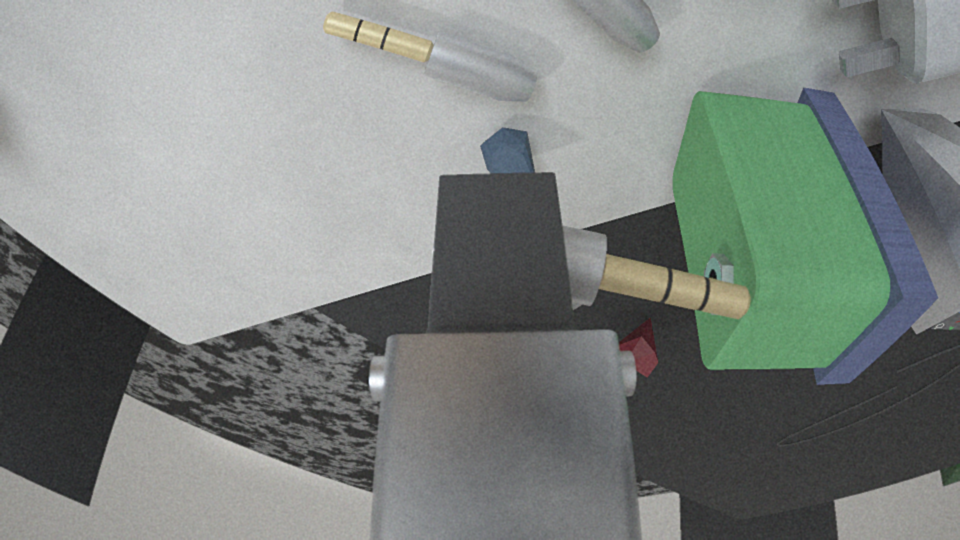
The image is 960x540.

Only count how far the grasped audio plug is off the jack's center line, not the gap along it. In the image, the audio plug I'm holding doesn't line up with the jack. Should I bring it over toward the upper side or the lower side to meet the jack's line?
upper
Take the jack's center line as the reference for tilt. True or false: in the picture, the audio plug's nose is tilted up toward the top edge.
False
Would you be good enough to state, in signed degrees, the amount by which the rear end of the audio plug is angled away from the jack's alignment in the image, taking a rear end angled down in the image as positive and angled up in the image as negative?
-10.0°
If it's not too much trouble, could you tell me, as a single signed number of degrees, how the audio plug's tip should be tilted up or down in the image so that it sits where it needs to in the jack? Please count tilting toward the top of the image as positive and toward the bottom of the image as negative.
+10.0°
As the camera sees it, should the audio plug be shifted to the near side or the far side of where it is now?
the far side
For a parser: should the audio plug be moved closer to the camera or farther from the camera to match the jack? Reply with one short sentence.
It should be moved farther from the camera.
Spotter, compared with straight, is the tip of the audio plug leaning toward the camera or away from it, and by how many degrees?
Away from the camera, 2.5°
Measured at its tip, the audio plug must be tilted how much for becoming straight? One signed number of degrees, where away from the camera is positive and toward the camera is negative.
-2.5°
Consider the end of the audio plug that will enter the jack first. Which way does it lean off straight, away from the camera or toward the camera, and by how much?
Away from the camera, 2.5°
